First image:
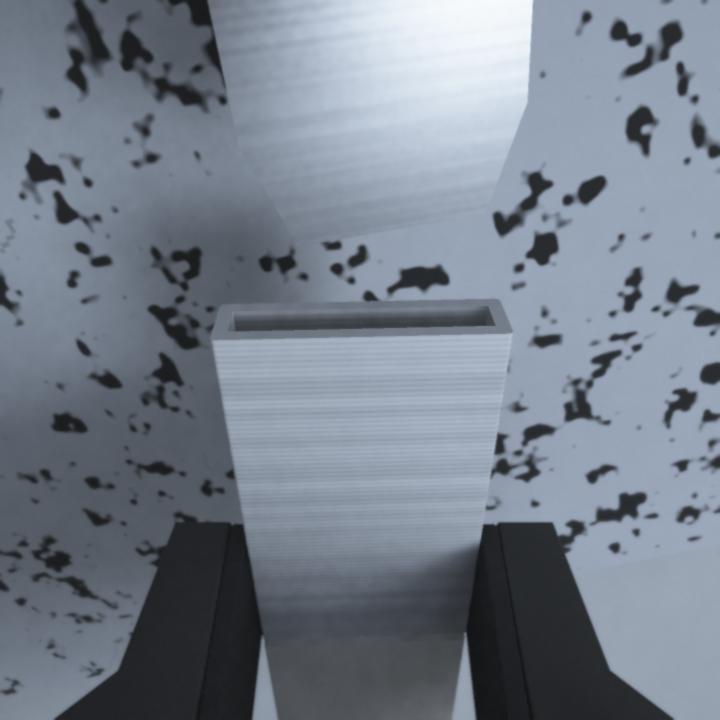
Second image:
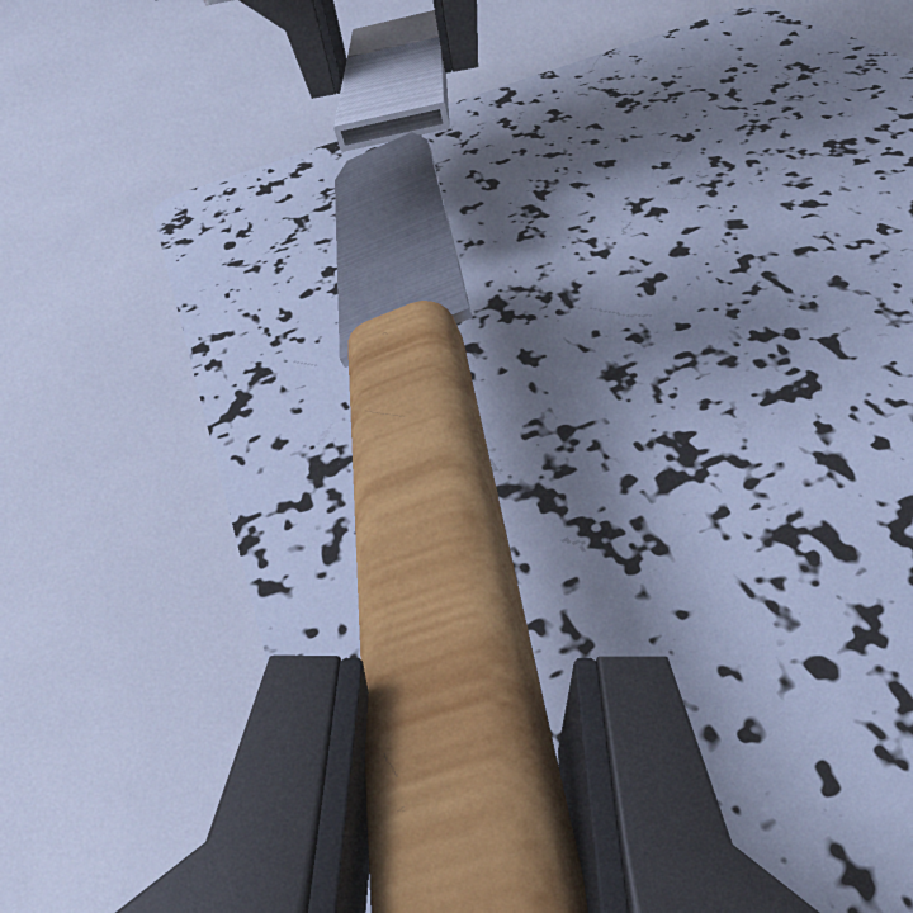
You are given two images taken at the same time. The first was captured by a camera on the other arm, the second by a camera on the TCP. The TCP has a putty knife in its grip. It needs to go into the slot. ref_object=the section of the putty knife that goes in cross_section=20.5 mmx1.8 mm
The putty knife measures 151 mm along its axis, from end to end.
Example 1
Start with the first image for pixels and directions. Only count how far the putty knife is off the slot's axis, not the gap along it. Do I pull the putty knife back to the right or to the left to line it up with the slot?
left
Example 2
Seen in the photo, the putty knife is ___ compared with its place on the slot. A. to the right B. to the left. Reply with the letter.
A
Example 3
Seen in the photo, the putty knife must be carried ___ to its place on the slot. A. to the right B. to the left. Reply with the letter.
B
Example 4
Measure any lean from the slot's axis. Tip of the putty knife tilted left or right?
Right
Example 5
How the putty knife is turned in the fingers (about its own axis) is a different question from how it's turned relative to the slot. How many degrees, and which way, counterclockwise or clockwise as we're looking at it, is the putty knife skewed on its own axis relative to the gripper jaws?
20.4 degrees counterclockwise
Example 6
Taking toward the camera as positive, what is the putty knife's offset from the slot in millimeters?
-1 mm
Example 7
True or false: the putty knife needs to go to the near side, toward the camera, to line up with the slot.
True
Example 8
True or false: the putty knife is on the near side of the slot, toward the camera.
False
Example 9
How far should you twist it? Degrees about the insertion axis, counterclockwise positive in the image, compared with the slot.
-9.2
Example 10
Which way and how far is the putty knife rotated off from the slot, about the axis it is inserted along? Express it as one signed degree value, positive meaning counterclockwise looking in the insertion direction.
+9.2°
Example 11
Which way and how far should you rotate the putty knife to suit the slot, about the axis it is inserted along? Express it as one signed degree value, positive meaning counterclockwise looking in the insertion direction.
-9.2°
